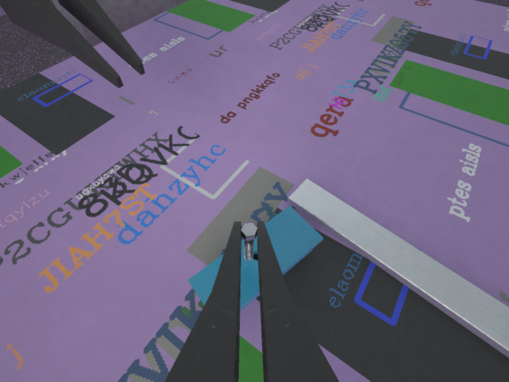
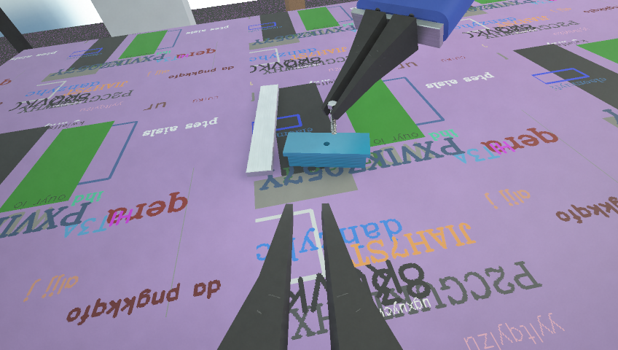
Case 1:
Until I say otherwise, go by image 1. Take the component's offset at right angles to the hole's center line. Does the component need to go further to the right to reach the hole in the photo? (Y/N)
Y
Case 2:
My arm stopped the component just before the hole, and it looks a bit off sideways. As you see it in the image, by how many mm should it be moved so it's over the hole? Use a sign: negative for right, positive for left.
-5.0 mm
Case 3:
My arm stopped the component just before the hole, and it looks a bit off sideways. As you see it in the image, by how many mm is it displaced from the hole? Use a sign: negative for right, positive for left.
+5.0 mm
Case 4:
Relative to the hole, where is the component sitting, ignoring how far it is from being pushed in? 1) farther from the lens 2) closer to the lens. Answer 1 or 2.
2
